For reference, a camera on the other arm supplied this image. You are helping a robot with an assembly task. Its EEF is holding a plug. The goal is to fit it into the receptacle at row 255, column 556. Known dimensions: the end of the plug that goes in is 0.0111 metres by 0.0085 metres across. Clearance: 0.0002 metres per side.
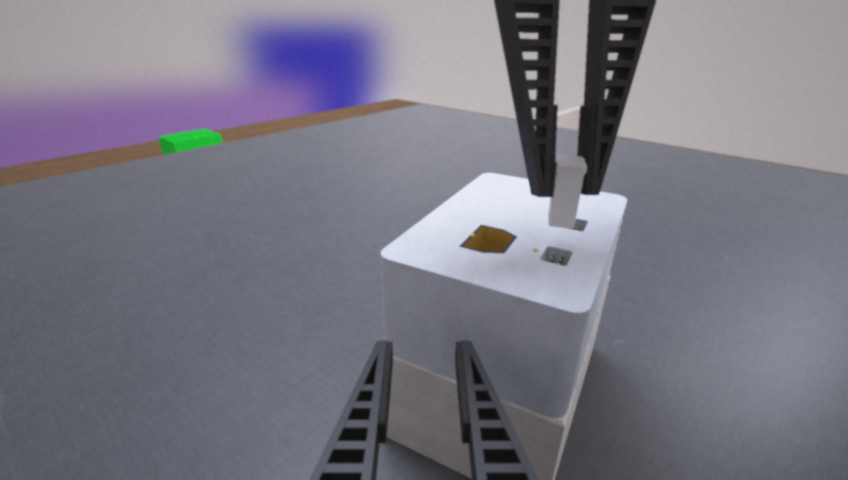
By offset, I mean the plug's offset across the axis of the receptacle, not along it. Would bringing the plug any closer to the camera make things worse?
No
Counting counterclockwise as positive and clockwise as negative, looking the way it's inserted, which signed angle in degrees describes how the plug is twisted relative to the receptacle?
15°
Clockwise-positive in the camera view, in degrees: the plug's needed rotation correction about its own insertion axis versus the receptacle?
15°
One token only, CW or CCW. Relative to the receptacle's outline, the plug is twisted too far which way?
CCW
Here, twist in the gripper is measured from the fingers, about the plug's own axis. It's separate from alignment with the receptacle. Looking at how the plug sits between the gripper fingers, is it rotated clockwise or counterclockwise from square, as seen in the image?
Clockwise
